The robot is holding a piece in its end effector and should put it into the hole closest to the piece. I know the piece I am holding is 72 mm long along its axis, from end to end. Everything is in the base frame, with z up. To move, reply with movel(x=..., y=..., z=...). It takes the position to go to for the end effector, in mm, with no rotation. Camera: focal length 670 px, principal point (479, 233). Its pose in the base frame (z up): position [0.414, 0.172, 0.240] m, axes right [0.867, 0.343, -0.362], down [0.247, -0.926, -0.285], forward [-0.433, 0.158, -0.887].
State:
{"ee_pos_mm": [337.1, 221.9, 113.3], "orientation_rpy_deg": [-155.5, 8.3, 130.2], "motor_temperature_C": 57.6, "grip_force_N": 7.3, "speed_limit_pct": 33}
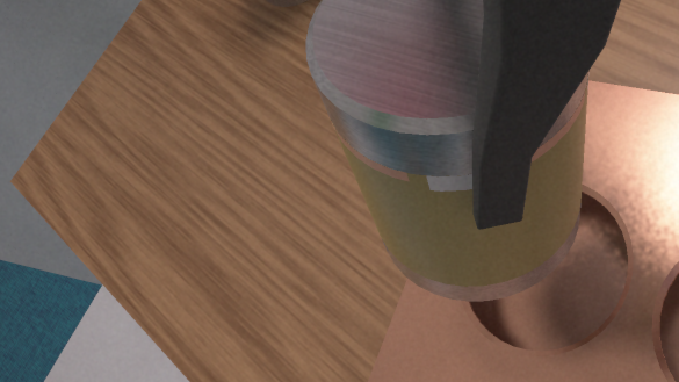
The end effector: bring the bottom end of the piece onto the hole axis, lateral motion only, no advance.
movel(x=342.4, y=220.4, z=113.3)
